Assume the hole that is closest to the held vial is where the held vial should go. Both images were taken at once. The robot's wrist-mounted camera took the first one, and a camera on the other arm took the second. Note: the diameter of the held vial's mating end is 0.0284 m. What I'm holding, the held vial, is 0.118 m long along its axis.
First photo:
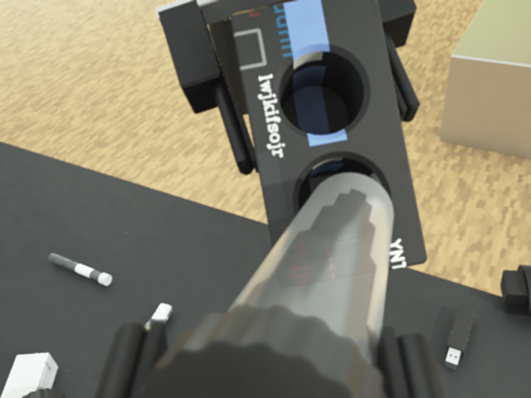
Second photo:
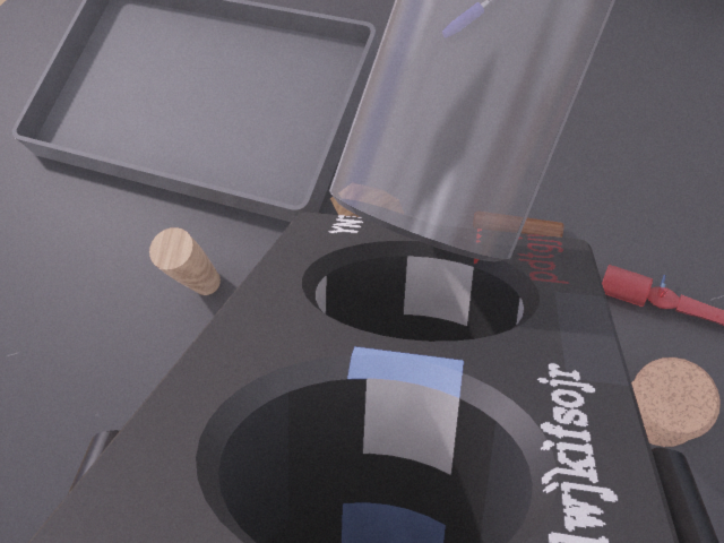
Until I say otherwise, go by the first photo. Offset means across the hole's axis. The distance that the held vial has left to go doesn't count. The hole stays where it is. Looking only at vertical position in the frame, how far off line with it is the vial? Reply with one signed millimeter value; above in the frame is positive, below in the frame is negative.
-4.7 mm

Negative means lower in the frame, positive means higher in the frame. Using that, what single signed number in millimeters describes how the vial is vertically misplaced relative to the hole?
-4.7 mm

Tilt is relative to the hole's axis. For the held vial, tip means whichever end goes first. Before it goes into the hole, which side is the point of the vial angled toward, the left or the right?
It's angled toward the right.

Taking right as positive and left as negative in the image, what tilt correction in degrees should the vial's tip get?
-12°

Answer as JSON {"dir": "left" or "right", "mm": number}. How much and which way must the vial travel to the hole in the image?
{"dir": "left", "mm": 2.2}

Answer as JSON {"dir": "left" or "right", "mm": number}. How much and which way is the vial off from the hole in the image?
{"dir": "right", "mm": 2.2}

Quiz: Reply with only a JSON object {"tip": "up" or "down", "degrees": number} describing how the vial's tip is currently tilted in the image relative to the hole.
{"tip": "up", "degrees": 16}

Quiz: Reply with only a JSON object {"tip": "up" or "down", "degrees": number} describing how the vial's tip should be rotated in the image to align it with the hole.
{"tip": "down", "degrees": 16}
